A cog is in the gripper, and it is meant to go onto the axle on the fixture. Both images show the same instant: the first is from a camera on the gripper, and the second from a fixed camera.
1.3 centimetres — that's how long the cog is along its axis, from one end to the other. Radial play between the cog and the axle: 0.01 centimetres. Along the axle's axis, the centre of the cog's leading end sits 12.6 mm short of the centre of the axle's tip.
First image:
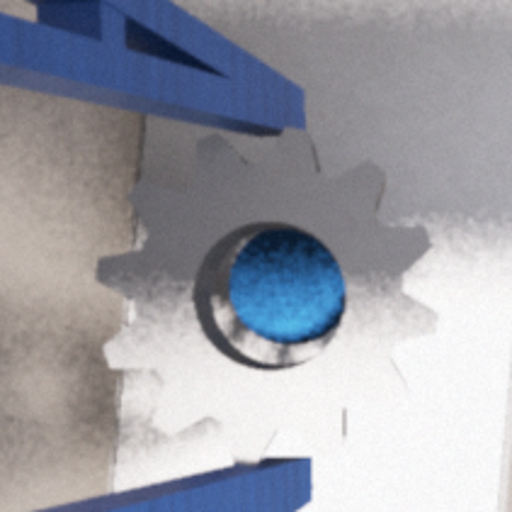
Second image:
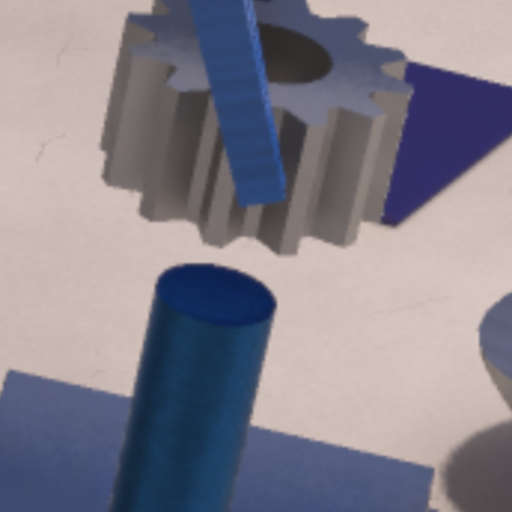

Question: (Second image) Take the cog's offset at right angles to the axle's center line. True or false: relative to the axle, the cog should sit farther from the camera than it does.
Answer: True
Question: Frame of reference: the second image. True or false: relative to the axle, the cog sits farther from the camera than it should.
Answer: False
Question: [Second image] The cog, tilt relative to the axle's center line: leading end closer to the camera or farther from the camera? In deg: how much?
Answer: 0°
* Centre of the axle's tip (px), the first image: (291, 285)
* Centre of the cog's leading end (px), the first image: (281, 296)
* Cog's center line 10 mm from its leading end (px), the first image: (273, 296)
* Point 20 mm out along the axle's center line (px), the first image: (276, 283)
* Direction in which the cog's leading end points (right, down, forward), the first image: [-0.15, -0.03, 0.99]
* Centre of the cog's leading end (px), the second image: (240, 181)
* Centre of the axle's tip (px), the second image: (216, 294)
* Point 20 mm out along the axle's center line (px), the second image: (257, 105)
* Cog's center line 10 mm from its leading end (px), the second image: (261, 85)
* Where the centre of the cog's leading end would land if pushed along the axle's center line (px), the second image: (214, 299)
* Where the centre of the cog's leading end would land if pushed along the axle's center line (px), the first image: (290, 296)
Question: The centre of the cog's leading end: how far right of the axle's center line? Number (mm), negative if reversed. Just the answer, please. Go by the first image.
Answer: 0
